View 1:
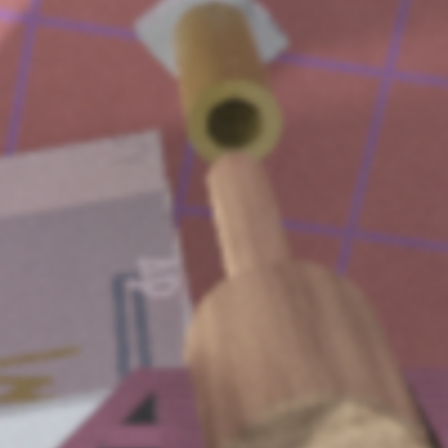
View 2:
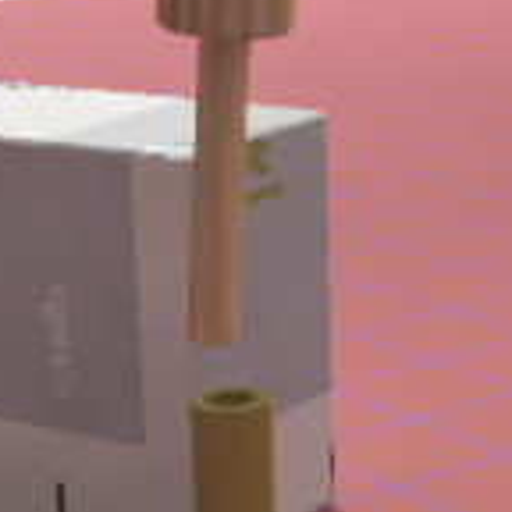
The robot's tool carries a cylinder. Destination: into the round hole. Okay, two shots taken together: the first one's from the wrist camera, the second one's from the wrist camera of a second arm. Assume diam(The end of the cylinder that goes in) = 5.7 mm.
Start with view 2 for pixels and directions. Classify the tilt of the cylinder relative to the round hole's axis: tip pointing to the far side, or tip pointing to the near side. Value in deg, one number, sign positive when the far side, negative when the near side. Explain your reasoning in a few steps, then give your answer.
If it were straight, the cylinder would be seen about 74° from end-on
It's seen about 71° from end-on
Its rear end leans 74 - 71 = 3° to the near side, so its tip points to the far side
So: 3
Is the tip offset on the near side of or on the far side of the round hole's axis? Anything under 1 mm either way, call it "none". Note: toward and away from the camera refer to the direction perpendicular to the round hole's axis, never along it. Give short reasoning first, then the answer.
View 2: tip at (211, 339), round hole at (230, 398)
View 1: tip at (237, 179), round hole at (234, 124)
Let g be the gap along the axis, d the offset away from view 2's camera, and s the offset to the right in view 2
s ≈ -1.9 mm
In view 2 it looks 6.9 mm out along the axis: 0.96 g + 0.29 d = 6.9
In view 1 it looks -1.0 mm across the axis (right is positive): -0.85 d - 0.52 s = -1.0
Solving: g = 6.5 mm, d = 2.3 mm
So: far side
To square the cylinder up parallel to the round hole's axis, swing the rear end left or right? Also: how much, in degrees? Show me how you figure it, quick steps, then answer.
Tip at (211, 339)
30 mm back along its center line: (222, 80)
If it were straight, that would be at (200, 77)
The difference has a component of 21.7 px right
At about 9.07 px/mm, that's 21.7 / 9.07 = 2.4 mm
Its rear end leans asin(2.4 / 30) = 5° that way, so its tip points left
So: left, 5 degrees
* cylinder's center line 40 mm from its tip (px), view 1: (290, 376)
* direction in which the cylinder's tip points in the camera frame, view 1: [0.00, -0.18, 0.98]
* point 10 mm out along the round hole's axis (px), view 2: (227, 314)
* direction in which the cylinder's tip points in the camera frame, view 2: [-0.05, 0.90, 0.43]
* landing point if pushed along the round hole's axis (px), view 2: (214, 393)
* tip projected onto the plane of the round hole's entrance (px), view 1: (230, 151)
